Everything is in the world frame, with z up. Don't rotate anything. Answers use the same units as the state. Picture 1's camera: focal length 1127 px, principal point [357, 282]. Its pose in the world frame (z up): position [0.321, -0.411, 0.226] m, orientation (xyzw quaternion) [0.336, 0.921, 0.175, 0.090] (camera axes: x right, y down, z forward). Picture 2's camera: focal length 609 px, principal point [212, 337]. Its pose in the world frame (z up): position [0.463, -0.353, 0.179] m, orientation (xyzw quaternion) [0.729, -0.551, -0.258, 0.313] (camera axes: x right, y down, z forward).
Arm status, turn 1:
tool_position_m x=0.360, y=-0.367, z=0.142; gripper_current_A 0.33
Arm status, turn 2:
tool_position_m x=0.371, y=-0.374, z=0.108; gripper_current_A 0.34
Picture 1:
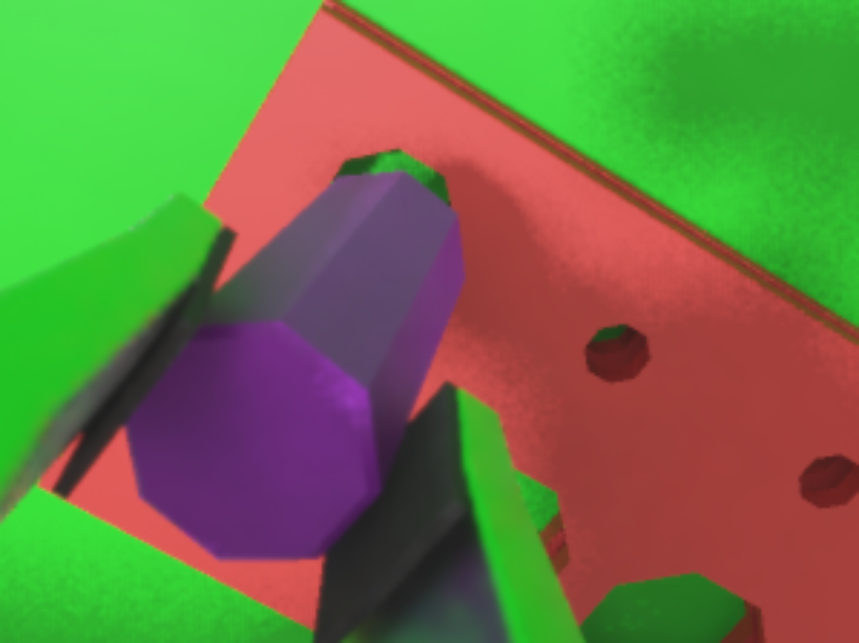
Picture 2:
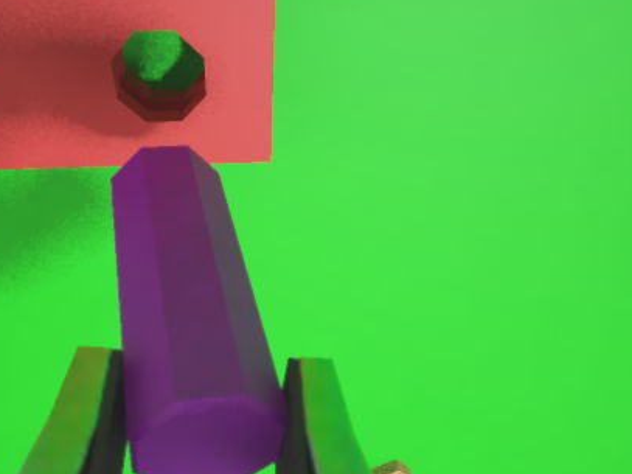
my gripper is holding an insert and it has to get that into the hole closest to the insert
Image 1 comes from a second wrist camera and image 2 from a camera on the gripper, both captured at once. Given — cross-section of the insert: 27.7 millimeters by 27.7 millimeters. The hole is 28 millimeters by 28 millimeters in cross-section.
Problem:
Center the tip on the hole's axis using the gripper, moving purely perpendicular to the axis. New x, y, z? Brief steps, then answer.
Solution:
Now at x=0.371, y=-0.374, z=0.108
Move by x=0.007, y=0.007, z=0.000
x: 0.371 + 0.007 = 0.378
y: -0.374 + 0.007 = -0.367
z: 0.108 + 0.000 = 0.108
=> x=0.378, y=-0.367, z=0.108
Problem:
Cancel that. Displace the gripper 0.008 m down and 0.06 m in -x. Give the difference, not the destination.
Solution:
x=-0.060, y=0.000, z=-0.008
